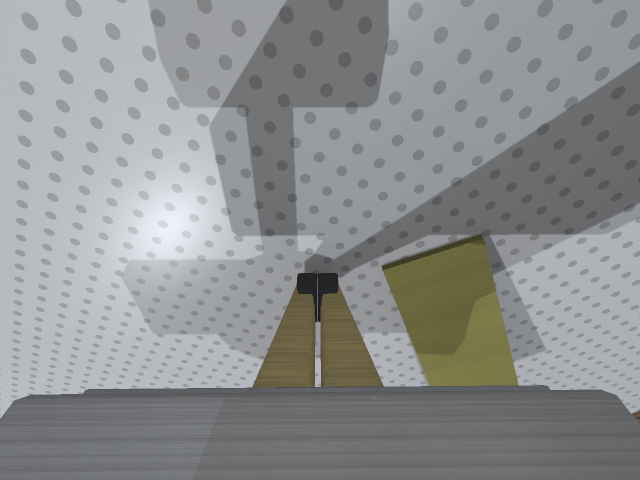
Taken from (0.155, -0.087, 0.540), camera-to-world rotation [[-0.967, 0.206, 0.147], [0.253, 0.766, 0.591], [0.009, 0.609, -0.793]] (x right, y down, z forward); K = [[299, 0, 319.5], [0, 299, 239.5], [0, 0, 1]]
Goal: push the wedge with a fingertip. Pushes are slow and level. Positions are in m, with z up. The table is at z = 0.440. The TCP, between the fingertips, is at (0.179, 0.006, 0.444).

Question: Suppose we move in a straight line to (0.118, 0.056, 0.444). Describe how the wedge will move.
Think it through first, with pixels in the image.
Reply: The push goes from (317, 280) to (456, 323).
In the image, it goes mostly right.
The center of mass is at (461, 354). Projected to the push's height, it's at (458, 346).
The push's line passes above the center of mass.
Pushing right, above the center of mass, turns it clockwise.
Answer: It slides, and turns clockwise by about 35° (seen from above).

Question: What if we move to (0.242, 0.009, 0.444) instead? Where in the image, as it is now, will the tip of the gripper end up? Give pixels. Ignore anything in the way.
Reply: (194, 308)

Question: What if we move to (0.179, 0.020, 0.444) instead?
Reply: (324, 300)

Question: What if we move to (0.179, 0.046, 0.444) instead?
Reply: (336, 331)
